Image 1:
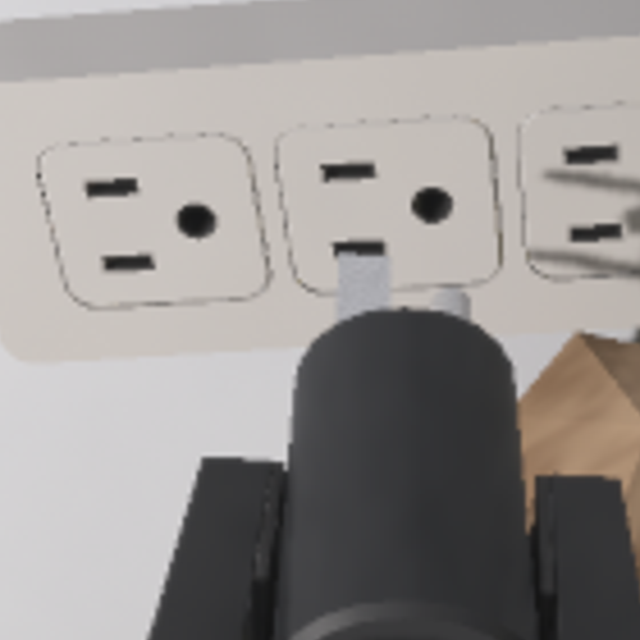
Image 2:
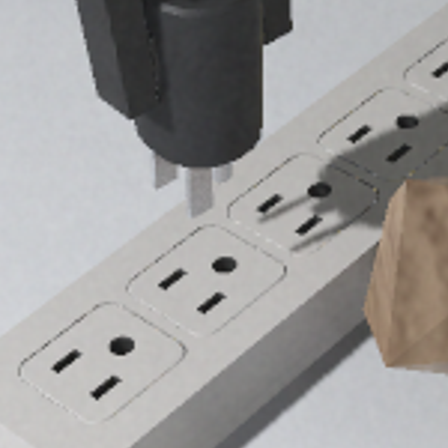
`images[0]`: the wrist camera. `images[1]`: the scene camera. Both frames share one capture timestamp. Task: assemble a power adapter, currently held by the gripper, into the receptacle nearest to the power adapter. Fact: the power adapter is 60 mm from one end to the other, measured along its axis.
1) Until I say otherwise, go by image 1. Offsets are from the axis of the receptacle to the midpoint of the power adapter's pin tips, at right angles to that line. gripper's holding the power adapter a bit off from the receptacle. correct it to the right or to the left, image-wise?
to the left
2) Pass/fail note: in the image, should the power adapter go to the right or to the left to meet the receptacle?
To the left
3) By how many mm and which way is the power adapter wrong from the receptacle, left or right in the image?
2.8 mm right
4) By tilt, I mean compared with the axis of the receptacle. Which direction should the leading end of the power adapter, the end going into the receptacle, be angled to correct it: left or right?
right
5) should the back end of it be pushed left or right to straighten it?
left
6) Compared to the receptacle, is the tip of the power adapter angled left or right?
Left.
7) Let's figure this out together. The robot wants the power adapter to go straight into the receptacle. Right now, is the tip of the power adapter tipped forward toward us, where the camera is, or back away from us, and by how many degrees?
Forward toward us, 4 degrees.
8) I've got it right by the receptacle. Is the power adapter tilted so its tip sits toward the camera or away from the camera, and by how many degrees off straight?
Tip toward the camera, 4°
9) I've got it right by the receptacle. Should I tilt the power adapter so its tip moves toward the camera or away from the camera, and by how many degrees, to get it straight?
Tip away from the camera, 4°
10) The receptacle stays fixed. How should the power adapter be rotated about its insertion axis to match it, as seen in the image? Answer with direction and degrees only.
counterclockwise 8 degrees
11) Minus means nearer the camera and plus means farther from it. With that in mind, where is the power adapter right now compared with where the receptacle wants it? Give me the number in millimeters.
-2.3 mm
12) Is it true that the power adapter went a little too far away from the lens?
No
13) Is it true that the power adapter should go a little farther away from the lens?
Yes
